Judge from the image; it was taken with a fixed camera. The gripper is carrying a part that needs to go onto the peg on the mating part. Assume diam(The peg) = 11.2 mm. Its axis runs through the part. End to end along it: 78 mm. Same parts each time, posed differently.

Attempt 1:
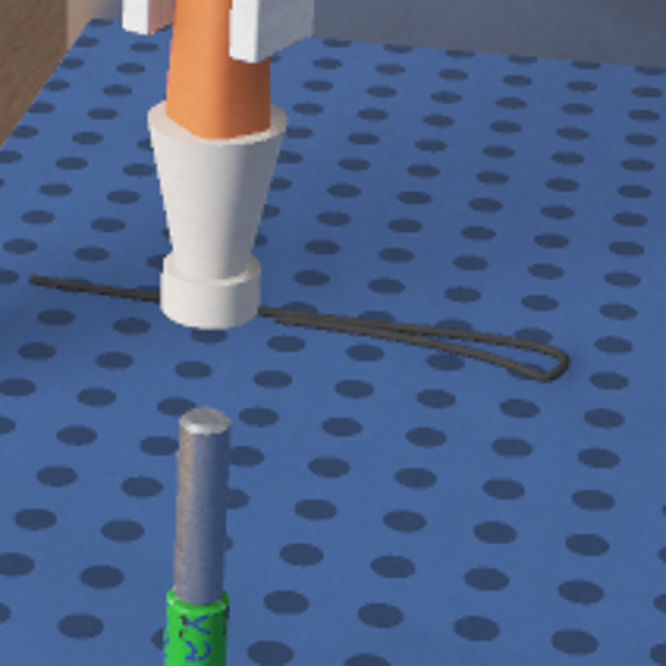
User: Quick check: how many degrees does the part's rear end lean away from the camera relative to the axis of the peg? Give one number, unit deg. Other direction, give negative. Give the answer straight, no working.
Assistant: 0

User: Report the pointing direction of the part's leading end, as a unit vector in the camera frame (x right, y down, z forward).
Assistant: [0.00, 0.87, 0.49]

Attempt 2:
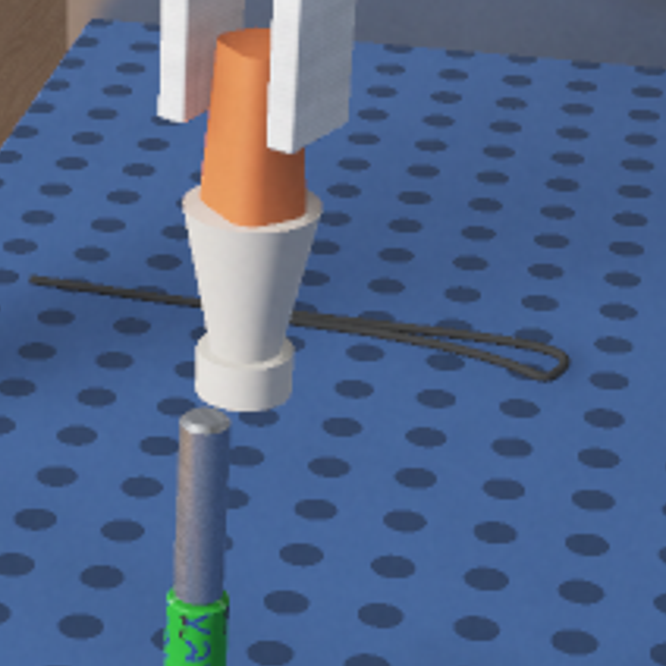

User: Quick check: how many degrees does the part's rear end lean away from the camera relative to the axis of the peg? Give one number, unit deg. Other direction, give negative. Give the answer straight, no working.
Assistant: 0

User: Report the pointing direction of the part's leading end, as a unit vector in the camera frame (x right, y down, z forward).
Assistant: [0.00, 0.87, 0.49]
